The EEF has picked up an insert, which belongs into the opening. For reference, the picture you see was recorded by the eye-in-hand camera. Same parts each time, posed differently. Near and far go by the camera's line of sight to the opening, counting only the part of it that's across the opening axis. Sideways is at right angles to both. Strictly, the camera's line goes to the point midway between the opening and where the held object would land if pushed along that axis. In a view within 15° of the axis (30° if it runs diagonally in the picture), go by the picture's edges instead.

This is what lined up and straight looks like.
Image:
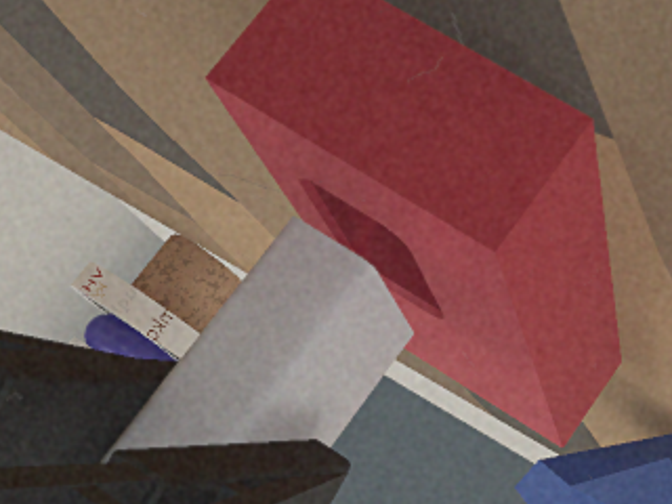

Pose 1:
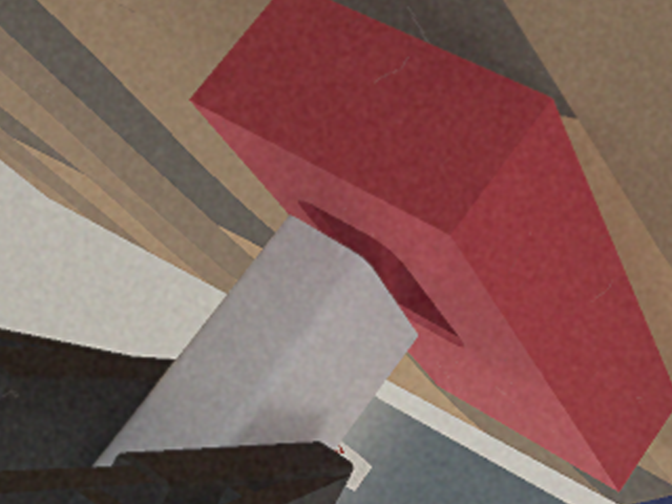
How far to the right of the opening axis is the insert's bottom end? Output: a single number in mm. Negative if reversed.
-2.9

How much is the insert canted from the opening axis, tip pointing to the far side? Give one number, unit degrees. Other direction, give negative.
0

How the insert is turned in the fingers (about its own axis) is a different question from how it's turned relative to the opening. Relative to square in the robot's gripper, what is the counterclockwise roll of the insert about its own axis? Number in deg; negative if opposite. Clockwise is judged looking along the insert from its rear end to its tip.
4
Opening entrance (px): [386, 278]

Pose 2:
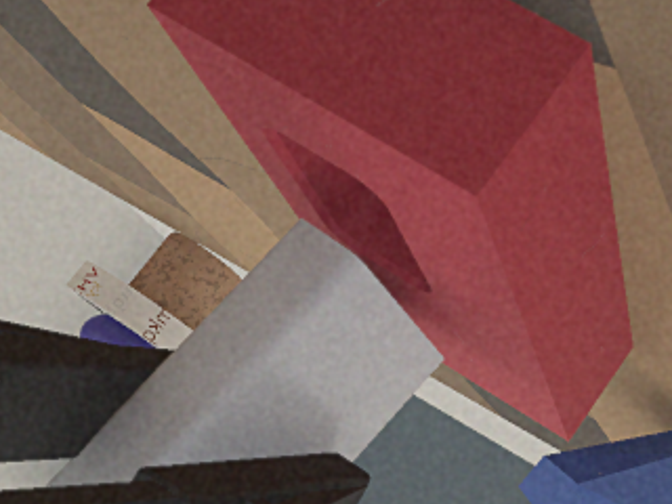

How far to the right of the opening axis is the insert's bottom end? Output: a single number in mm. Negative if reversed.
7.8

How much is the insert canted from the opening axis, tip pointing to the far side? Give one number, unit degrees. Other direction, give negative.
-3

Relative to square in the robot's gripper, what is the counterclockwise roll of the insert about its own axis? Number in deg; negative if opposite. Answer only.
20
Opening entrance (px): [352, 216]

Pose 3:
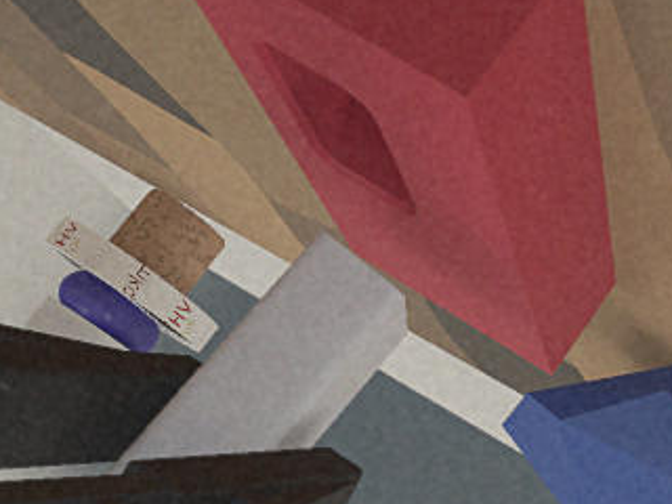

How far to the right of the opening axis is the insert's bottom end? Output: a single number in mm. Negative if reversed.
13.8

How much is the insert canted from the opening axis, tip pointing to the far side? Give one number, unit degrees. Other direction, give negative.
-2

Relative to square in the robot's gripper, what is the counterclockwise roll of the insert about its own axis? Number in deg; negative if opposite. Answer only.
-14
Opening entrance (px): [341, 135]

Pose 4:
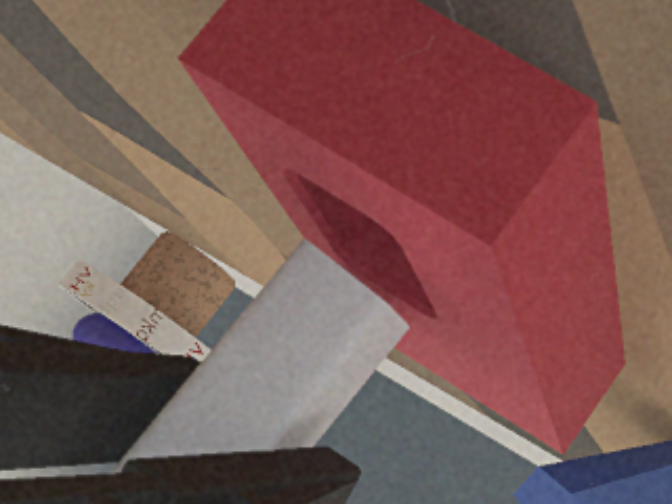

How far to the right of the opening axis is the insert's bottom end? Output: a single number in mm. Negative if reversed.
2.4

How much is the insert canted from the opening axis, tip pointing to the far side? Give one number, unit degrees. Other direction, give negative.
-9

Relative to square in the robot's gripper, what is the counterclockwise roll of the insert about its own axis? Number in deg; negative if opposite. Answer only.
-13
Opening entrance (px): [364, 249]

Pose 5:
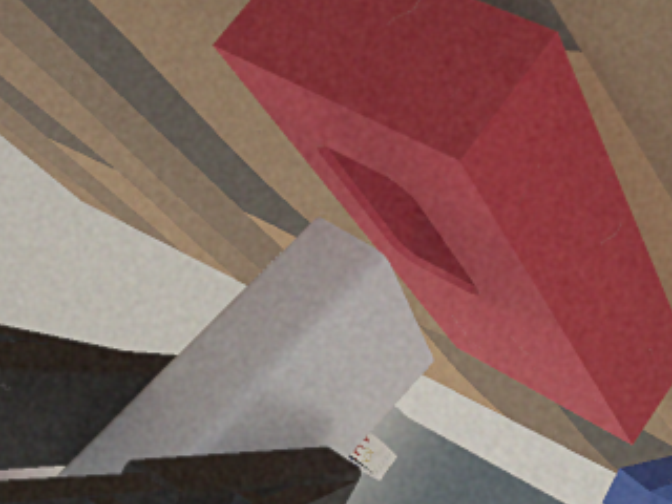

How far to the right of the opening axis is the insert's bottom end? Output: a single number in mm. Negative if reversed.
2.9

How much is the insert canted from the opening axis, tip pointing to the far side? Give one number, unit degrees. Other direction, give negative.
7

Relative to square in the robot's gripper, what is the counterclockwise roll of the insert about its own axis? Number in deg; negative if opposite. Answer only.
11
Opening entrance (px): [402, 224]

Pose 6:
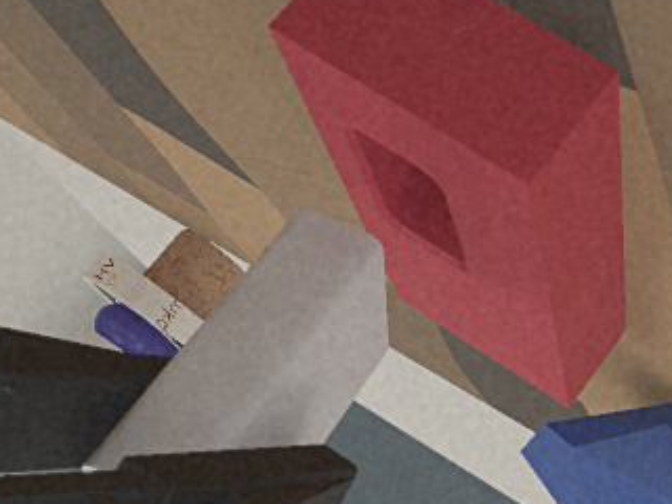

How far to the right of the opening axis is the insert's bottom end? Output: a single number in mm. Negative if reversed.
0.1

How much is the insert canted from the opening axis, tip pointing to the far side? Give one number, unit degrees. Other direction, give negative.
20

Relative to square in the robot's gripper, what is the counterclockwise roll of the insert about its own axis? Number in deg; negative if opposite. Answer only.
1
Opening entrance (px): [409, 203]

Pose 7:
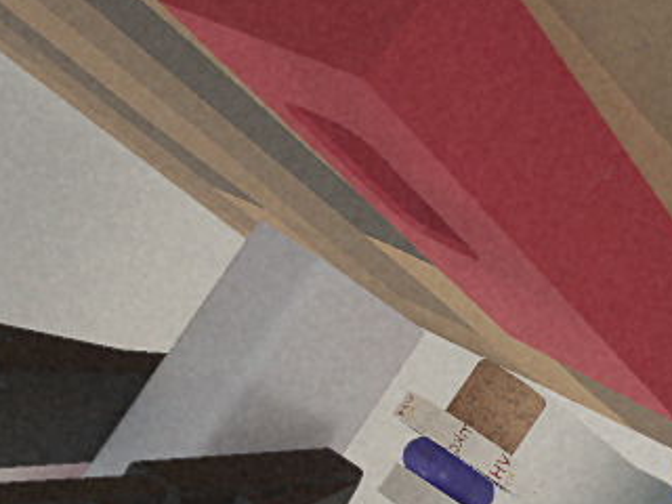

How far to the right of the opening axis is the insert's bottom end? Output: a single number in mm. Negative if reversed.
3.0

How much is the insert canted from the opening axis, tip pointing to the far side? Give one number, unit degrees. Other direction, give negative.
-5

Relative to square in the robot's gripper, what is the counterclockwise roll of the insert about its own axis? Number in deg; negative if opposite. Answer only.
14
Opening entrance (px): [385, 185]
